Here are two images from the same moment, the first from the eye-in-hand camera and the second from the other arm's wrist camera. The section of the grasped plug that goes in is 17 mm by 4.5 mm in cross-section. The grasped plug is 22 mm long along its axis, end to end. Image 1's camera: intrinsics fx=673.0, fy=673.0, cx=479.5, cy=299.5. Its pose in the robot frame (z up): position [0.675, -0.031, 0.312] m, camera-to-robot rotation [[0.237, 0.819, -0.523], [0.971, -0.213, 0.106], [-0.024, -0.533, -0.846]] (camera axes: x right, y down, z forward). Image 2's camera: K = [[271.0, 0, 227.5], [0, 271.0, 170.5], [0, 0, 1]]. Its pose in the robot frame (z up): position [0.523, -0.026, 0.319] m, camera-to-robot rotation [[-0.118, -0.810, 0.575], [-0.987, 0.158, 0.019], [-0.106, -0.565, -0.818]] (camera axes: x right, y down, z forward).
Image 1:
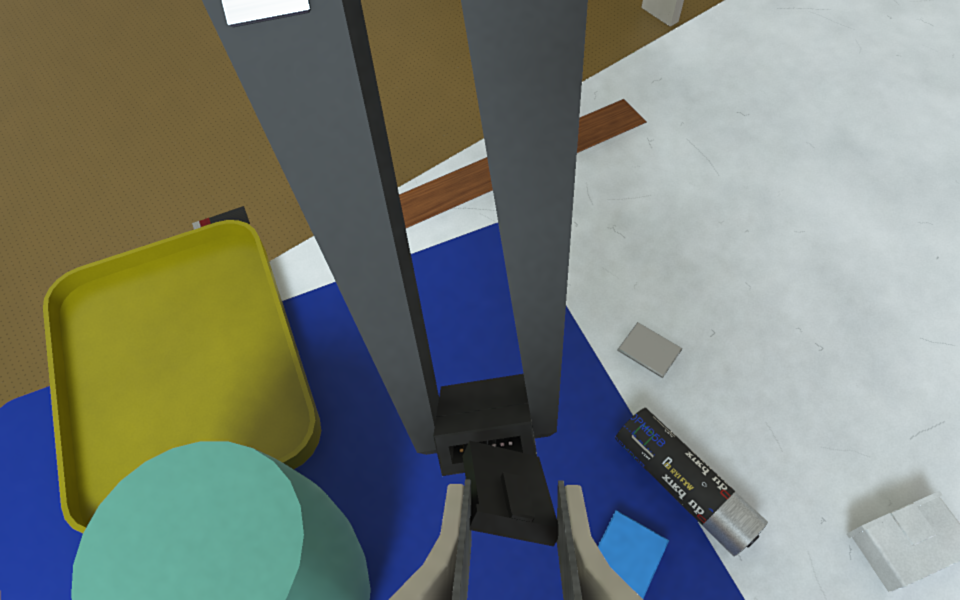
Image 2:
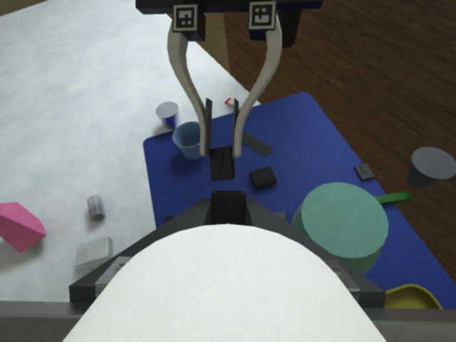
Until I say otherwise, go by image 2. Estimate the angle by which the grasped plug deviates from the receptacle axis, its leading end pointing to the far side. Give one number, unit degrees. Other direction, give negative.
-10
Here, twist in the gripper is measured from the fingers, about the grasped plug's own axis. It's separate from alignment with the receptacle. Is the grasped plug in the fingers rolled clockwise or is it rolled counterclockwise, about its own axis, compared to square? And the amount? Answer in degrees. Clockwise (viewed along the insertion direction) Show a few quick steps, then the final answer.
Across its leading end, its midline runs from (212, 181) to (233, 178)
Square in the fingers, that would run from (210, 180) to (235, 178)
So it's rolled about 22° clockwise
Final answer: 22° clockwise
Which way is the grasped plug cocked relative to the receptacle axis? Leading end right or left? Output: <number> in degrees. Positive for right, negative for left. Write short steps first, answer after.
Leading end at (222, 179)
20 mm back along its center line: (220, 151)
If it were straight, that would be at (223, 150)
The difference has a component of 2.6 px left
At about 1.46 px/mm, that's 2.6 / 1.46 = 1.8 mm
Its back end leans asin(1.8 / 20) = 5° that way, so its leading end points right
Final answer: +5
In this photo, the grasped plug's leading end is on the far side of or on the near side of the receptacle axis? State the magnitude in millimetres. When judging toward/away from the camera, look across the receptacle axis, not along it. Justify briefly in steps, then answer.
Image 2: leading end at (222, 179), receptacle at (228, 191)
Image 1: leading end at (501, 455), receptacle at (485, 450)
Let g be the gap along the axis, d the offset away from image 2's camera, and s the offset to the right in image 2
s ≈ -4.0 mm
In image 2 it looks 8.1 mm out along the axis: 0.98 g + 0.18 d = 8.1
In image 1 it looks 1.2 mm out along the axis: 0.51 g + 0.85 d + 0.16 s = 1.2
Solving: g = 8.8 mm, d = -3.1 mm
Final answer: 3.1 mm to the near side
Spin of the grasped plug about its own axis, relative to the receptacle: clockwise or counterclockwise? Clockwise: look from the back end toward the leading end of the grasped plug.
Clockwise
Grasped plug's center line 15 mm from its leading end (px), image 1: (511, 503)
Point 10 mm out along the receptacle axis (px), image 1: (485, 472)
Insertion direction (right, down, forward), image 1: [0.01, -0.31, 0.95]
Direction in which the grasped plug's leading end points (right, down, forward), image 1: [-0.11, -0.45, 0.88]
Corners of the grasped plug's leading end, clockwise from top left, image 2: (210, 181), (232, 178), (235, 178), (214, 181)
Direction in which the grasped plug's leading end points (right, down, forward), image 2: [0.07, 0.99, -0.08]
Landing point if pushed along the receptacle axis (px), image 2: (222, 192)
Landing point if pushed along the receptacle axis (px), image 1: (500, 436)
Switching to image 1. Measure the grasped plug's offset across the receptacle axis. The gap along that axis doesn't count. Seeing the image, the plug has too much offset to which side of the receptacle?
The right
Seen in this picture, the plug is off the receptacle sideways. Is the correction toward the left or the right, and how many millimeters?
Toward the left, 3.5 mm
